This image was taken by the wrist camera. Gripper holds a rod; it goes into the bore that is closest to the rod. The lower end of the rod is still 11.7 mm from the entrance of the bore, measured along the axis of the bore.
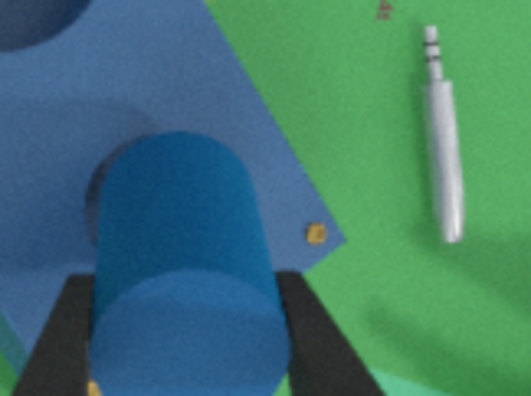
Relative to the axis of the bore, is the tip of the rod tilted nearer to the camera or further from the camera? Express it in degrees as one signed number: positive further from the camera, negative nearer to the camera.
+20
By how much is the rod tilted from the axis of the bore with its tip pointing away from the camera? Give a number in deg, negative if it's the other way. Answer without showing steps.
+20
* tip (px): (177, 201)
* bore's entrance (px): (156, 208)
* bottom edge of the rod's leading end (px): (179, 268)
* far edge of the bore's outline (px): (225, 205)
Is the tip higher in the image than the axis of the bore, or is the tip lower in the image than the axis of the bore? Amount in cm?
0.11 cm higher
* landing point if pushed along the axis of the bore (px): (154, 202)
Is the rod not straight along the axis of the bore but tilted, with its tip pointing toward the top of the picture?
yes
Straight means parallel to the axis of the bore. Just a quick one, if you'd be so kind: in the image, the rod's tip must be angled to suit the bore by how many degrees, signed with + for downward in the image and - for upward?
+24°
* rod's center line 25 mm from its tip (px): (182, 263)
